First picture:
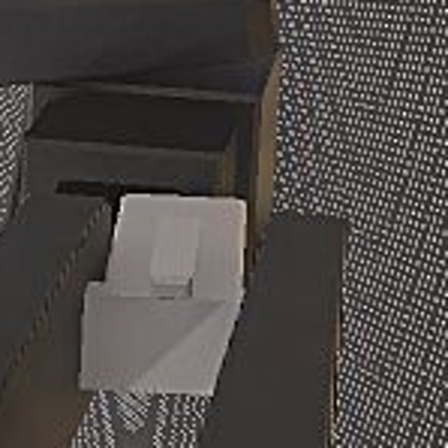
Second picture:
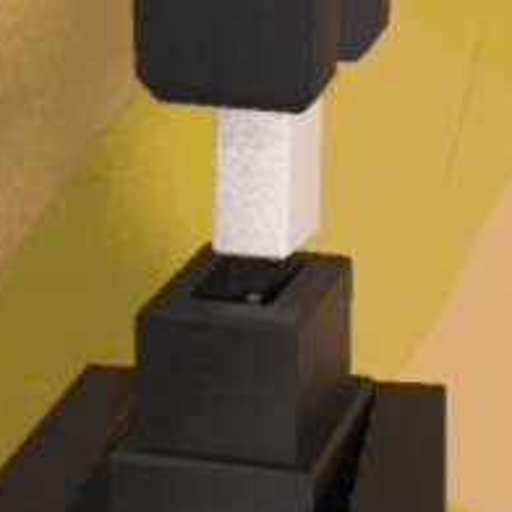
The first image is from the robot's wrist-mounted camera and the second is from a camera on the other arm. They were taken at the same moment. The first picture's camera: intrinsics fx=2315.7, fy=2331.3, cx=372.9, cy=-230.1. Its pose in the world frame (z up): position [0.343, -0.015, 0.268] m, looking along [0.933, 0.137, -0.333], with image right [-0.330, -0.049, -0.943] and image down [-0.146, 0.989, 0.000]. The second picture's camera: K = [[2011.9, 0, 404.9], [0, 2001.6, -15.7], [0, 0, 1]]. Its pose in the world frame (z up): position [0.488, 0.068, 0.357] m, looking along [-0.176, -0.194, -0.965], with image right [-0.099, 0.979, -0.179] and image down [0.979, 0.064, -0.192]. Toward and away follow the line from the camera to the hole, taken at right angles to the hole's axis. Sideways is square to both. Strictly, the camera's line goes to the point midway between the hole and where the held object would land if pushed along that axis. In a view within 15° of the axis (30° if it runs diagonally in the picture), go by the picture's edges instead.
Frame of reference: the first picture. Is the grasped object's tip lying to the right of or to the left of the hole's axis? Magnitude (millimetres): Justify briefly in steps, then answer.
Tip at (183, 232), hole at (118, 223)
Gap along the axis ≈ 1.0 mm
Pushed straight in, it lands at (185, 227)
Its miss has a component of 62.5 px to the right
Scale that way ≈ 15.41 px/mm
Offset = 62.5 / 15.41 = 4.1 mm
Answer: right, 4.1 mm

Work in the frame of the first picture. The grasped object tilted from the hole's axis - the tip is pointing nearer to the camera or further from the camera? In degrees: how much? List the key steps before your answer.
Tip at (183, 232)
10 mm back along its center line: (175, 286)
If it were straight, that would be at (160, 287)
The difference has a component of 7.2 px nearer to the camera
At about 15.95 px/mm, that's 7.2 / 15.95 = 0.5 mm
Its rear end leans asin(0.5 / 10) = 3° that way, so its tip points further from the camera
Answer: further, 3°
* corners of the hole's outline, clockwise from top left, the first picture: (56, 178), (184, 189), (179, 268), (53, 257)
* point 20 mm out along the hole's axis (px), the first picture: (60, 340)
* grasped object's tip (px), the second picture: (266, 242)
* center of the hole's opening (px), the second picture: (248, 279)
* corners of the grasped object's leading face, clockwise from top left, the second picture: (210, 254), (247, 225), (320, 231), (286, 260)
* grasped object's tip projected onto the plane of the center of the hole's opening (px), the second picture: (266, 257)
